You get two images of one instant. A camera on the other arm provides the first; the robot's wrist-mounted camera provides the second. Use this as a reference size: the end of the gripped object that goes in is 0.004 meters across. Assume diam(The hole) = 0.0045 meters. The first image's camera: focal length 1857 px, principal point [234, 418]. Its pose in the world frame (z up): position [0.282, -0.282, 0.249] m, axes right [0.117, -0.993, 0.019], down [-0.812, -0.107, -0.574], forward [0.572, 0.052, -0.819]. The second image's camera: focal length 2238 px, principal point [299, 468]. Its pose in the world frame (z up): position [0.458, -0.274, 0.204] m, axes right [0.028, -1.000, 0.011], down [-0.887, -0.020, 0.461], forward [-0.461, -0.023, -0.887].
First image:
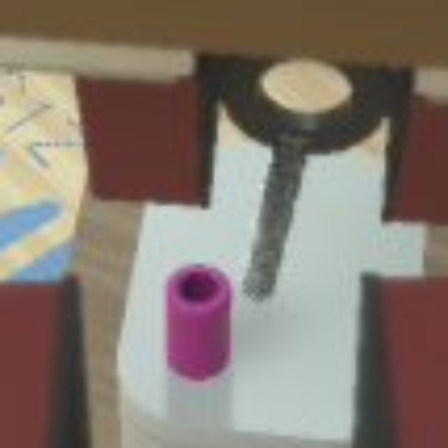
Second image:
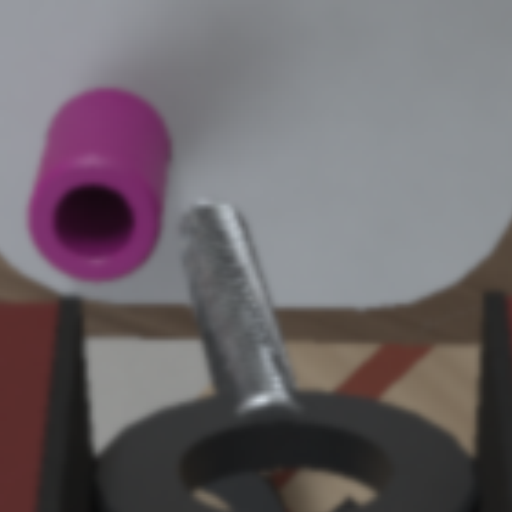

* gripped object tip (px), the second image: [211, 231]

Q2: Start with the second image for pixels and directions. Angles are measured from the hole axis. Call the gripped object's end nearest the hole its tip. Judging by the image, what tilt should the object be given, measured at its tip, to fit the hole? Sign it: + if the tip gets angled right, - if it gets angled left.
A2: 7°
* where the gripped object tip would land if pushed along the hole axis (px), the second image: [211, 226]

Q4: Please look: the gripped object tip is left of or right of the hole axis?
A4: right
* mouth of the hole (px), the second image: [94, 222]
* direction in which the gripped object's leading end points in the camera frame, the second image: [-0.13, -0.45, 0.88]
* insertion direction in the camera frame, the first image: [-0.02, 0.57, 0.82]
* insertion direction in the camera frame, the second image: [-0.01, -0.46, 0.89]
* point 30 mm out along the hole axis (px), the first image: [199, 96]
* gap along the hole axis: 1 mm
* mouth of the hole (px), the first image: [198, 287]
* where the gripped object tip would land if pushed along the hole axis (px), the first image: [256, 294]
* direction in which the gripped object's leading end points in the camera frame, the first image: [-0.14, 0.57, 0.81]

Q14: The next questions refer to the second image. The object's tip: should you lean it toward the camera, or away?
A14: toward

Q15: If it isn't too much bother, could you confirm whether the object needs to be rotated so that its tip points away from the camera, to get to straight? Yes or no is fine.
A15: No
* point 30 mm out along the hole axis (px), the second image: [46, 471]
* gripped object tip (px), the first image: [256, 289]
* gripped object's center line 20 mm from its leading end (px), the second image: [253, 379]
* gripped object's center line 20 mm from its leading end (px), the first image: [286, 168]
